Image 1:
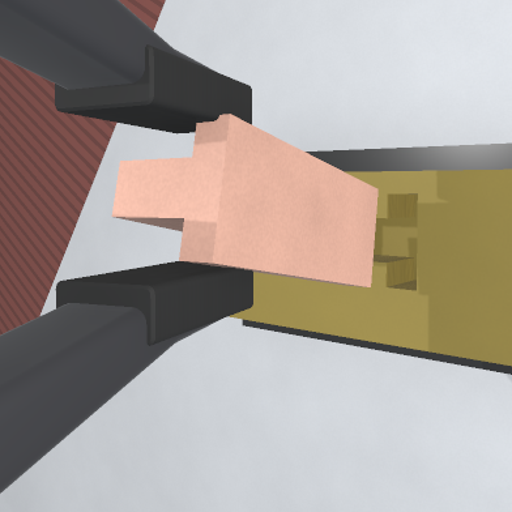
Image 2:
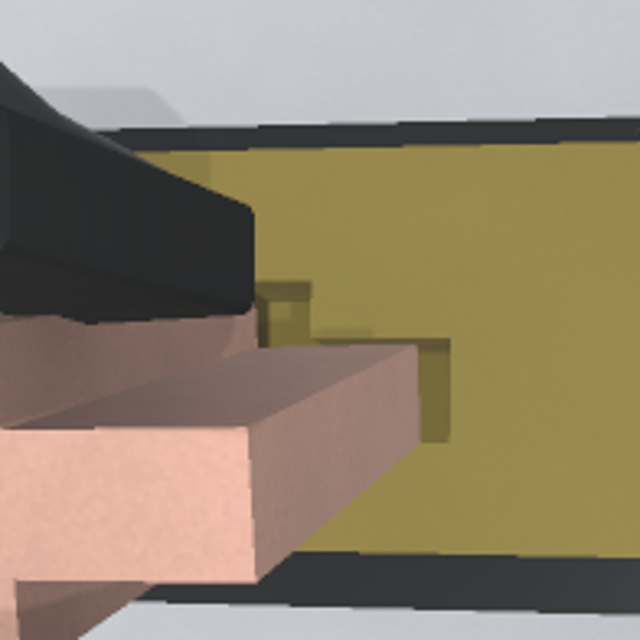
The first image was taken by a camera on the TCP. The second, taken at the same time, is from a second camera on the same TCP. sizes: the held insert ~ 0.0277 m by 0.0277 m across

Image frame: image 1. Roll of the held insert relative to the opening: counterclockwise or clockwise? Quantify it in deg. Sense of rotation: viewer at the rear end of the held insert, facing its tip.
Counterclockwise, 1°

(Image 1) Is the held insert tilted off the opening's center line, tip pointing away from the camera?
Yes

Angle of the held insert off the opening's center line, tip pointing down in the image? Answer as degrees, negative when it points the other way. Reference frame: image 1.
10

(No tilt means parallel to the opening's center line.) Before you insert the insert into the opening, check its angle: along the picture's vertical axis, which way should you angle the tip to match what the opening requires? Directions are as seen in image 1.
Up
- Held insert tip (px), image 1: [331, 236]
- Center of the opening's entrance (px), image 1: [374, 239]
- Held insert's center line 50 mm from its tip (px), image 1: [226, 205]
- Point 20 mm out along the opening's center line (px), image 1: [342, 243]
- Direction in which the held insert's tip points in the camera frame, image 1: [0.52, 0.19, 0.84]
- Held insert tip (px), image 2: [306, 395]
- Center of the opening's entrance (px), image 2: [342, 389]
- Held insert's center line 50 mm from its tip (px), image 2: [164, 463]
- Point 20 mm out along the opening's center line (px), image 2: [316, 378]
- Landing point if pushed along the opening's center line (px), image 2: [342, 407]
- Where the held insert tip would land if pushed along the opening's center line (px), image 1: [373, 232]
